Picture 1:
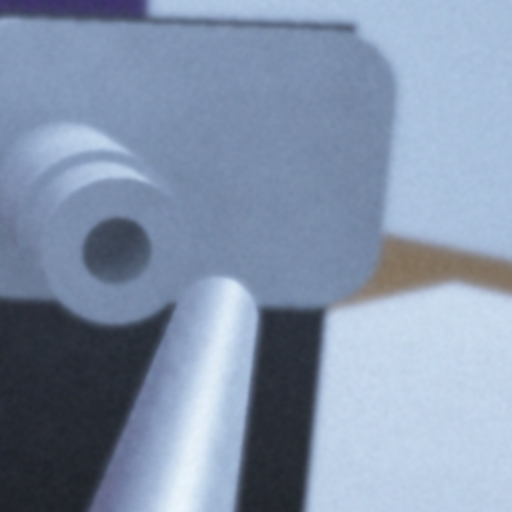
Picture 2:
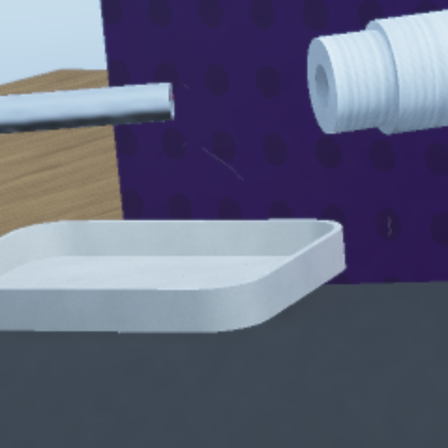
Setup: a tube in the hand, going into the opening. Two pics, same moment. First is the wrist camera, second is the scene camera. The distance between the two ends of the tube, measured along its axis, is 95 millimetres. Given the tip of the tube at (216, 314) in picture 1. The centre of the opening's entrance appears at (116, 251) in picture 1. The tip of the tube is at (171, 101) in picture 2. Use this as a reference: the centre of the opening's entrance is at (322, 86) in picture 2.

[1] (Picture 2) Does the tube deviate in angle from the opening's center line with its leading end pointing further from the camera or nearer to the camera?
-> Nearer
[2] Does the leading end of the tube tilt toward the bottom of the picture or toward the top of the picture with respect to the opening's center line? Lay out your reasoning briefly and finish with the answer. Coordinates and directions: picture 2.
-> Leading end at (171, 101)
30 mm back along its center line: (35, 112)
If it were straight, that would be at (37, 120)
The difference has a component of 8.5 px toward the top of the picture
At about 4.65 px/mm, that's 8.5 / 4.65 = 1.8 mm
Its back end leans asin(1.8 / 30) = 3° that way, so its leading end points toward the bottom of the picture
So: Down
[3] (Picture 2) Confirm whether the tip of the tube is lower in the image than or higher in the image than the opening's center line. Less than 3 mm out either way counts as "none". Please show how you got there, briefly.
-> Leading end at (171, 101), opening at (322, 86)
Gap along the axis ≈ 35.4 mm
Pushed straight in, it lands at (325, 79)
Its miss has a component of 6.2 px toward the top of the picture
Scale that way ≈ 4.57 px/mm
Offset = 6.2 / 4.57 = 1.4 mm
So: none
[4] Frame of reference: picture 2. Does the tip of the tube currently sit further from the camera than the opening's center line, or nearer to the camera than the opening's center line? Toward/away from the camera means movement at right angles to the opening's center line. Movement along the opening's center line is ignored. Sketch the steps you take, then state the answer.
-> Picture 2: leading end at (171, 101), opening at (322, 86)
Picture 1: leading end at (216, 314), opening at (116, 251)
Let g be the gap along the axis, d the offset away from picture 2's camera, and s the offset downward in picture 2
s ≈ -1.4 mm
In picture 2 it looks 33.0 mm out along the axis: 0.96 g + 0.29 d = 33.0
In picture 1 it looks 3.5 mm across the axis (right is positive): -0.83 d - 0.56 s = 3.5
Solving: g = 35.4 mm, d = -3.3 mm
So: Nearer
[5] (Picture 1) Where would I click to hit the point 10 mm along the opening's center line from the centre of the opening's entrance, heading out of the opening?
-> (132, 269)
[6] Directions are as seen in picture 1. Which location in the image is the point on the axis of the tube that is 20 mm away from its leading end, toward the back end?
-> (199, 376)
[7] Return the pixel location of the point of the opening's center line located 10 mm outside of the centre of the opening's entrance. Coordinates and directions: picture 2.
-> (279, 92)
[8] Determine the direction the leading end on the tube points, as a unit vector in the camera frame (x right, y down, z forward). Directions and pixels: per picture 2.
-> [0.99, -0.07, -0.11]
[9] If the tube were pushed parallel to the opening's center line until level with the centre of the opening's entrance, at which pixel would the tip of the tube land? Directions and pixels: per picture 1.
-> (139, 239)
